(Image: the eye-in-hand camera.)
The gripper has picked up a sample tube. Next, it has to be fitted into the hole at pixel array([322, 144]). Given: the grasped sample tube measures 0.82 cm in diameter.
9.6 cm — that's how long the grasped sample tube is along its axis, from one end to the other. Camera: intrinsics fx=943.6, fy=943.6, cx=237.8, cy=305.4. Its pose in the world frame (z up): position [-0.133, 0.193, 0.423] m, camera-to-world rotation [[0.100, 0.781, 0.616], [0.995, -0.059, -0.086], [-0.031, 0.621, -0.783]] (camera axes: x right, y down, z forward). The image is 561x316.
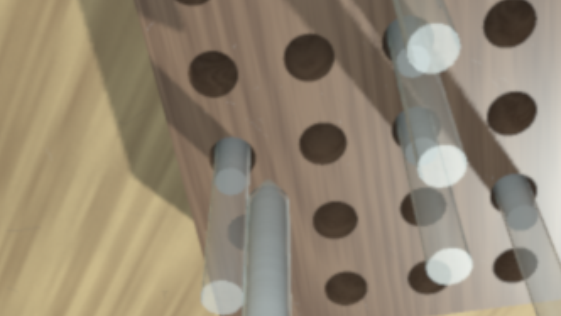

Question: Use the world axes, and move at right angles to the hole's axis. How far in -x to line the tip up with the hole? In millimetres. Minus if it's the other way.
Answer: -7.7
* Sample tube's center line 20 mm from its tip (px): x=267, y=239
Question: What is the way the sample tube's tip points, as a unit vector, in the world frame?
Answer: [0.00, 0.00, -1.00]
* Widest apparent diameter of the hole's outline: 49 px
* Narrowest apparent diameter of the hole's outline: 43 px
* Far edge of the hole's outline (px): x=323, y=165
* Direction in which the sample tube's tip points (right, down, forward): [0.03, -0.62, 0.78]
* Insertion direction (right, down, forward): [0.03, -0.62, 0.78]
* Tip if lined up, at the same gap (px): x=328, y=212
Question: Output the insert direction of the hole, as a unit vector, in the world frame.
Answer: [0.00, 0.00, -1.00]
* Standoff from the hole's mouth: 28.8 mm
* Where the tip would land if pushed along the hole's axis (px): x=269, y=117
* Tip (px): x=268, y=183
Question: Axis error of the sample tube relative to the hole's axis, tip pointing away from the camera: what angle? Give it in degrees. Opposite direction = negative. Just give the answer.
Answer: 0
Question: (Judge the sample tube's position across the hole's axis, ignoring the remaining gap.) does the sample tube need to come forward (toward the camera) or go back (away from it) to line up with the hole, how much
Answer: back, 7.4 mm
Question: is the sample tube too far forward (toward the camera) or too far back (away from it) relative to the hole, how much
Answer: too far forward, 7.4 mm
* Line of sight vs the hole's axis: 29 deg
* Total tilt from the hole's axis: 0 deg
